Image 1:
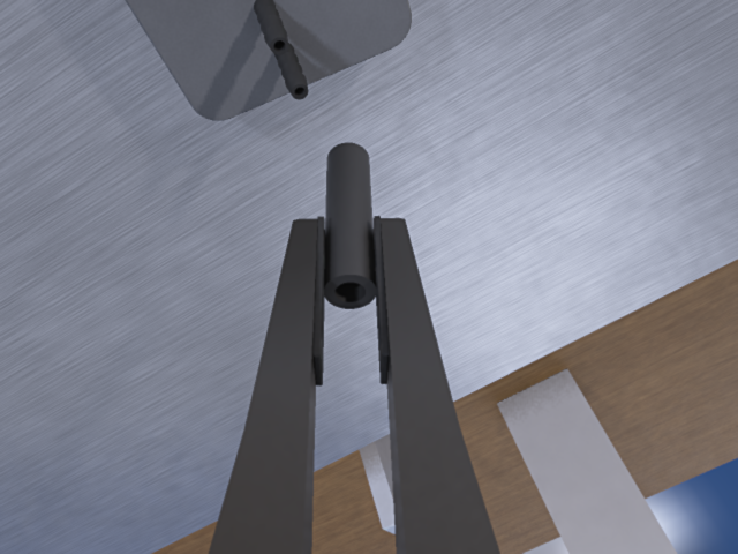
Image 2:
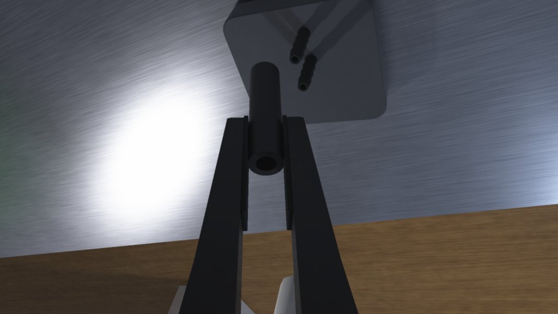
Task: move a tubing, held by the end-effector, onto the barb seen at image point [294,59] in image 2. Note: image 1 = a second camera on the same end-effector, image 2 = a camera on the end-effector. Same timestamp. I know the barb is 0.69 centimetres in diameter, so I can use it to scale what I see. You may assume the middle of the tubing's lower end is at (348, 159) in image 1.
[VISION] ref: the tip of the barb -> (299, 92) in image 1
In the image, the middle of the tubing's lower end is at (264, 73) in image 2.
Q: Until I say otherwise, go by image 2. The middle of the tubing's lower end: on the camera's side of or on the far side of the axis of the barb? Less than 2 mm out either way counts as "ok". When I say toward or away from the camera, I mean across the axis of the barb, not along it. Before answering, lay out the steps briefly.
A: Image 2: leading end at (264, 73), barb at (294, 59)
Image 1: leading end at (348, 159), barb at (299, 92)
Let g be the gap along the axis, d the offset away from image 2's camera, and s the offset to the right in image 2
s ≈ -10.4 mm
In image 2 it looks 9.7 mm out along the axis: 0.56 g + 0.83 d + 0.04 s = 9.7
In image 1 it looks 22.4 mm out along the axis: 0.54 g - 0.71 d - 0.44 s = 22.4
Solving: g = 26.0 mm, d = -5.3 mm
Answer: Camera's side
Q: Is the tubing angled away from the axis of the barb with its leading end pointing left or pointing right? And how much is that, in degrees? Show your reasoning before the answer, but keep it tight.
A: Leading end at (264, 73)
50 mm back along its center line: (266, 161)
If it were straight, that would be at (229, 156)
The difference has a component of 35.6 px right
At about 2.92 px/mm, that's 35.6 / 2.92 = 12.2 mm
Its tail end leans asin(12.2 / 50) = 14° that way, so its leading end points left
Answer: Left, 14 deg
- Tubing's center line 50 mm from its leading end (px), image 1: (350, 288)
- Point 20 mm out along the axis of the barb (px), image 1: (314, 129)
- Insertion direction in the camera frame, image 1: [-0.28, -0.72, 0.63]
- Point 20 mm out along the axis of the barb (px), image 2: (286, 83)
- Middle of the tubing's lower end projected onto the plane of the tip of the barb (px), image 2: (278, 42)
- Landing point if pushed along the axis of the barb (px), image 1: (327, 110)
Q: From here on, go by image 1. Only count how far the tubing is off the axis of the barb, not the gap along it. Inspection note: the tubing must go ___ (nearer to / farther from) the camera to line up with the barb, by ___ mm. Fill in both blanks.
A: Nearer to, 10.2 mm
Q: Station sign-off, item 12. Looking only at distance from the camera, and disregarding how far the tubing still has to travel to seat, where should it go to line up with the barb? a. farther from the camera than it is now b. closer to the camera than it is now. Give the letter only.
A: b
